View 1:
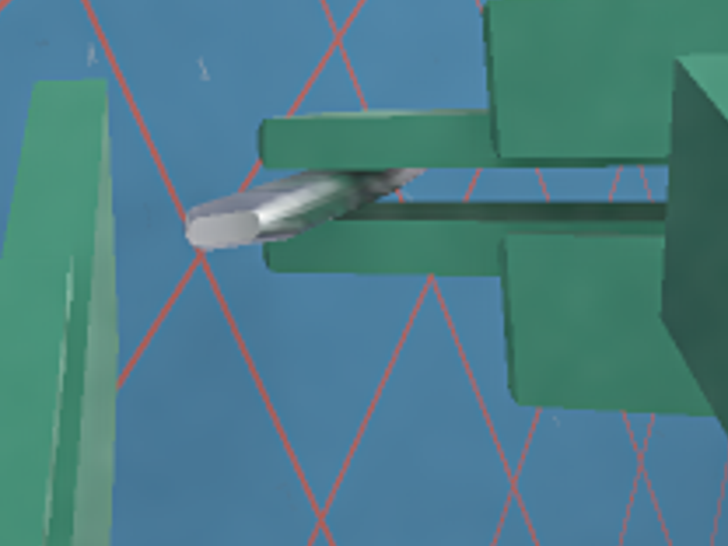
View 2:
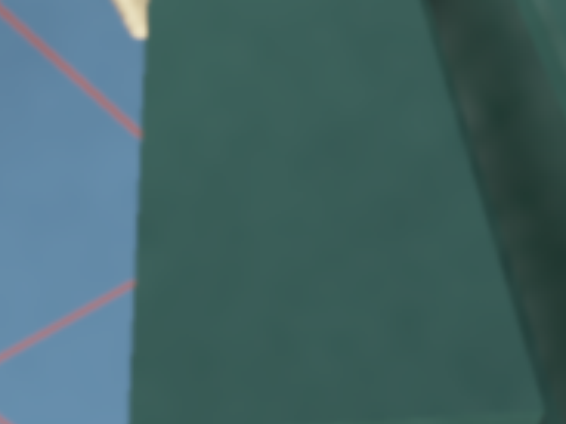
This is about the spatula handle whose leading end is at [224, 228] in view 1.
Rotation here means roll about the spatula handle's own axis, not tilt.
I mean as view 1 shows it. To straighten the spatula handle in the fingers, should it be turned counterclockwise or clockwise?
clockwise
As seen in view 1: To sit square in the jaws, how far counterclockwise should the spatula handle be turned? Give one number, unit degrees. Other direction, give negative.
-7
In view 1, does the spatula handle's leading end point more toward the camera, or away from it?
toward
